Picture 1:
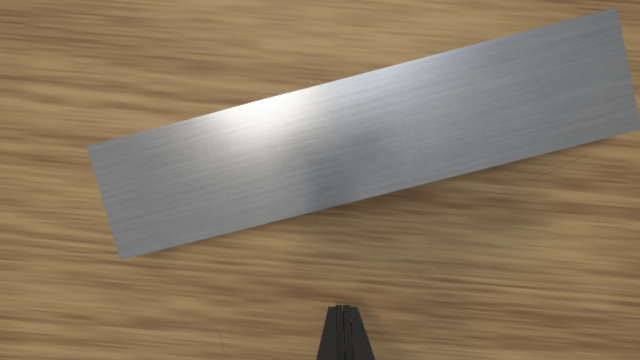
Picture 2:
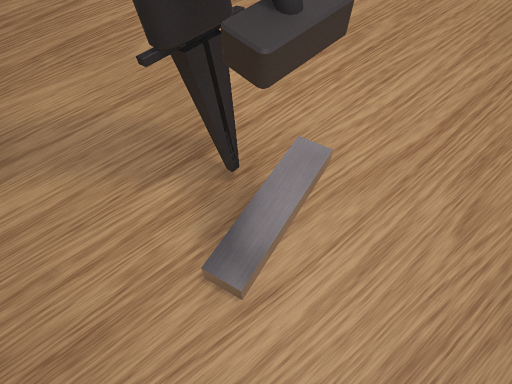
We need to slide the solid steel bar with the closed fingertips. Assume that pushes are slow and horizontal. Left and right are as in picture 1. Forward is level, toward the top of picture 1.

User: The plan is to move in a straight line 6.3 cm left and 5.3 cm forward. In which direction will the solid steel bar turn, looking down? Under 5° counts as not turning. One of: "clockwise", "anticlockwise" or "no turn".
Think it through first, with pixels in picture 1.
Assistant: The push goes from [342, 315] to [137, 146].
In picture 1, it goes mostly left.
The center of mass is at [358, 138].
The push's line passes below the center of mass.
Pushing left, below the center of mass, turns it clockwise.
Answer: clockwise
